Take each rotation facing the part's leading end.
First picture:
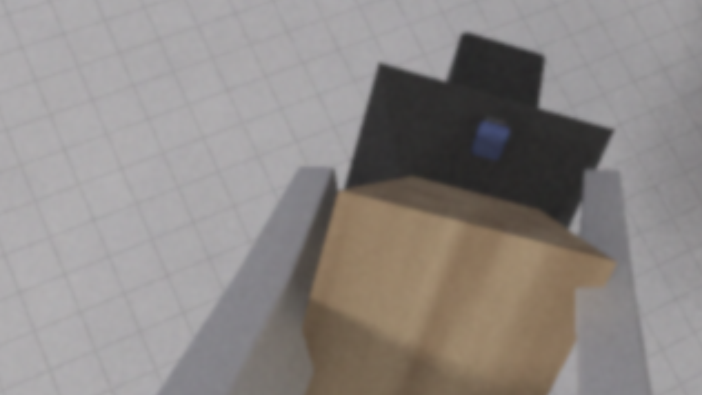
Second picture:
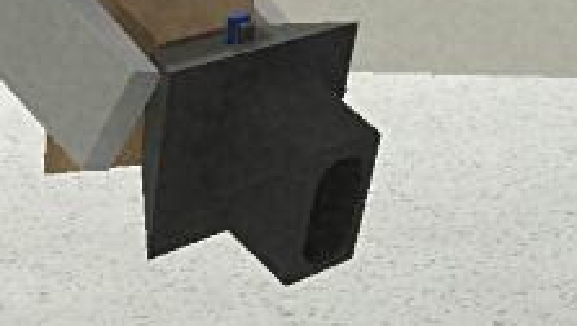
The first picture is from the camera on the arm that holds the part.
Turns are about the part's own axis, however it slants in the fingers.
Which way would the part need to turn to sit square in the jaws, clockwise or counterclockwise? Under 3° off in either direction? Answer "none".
Clockwise
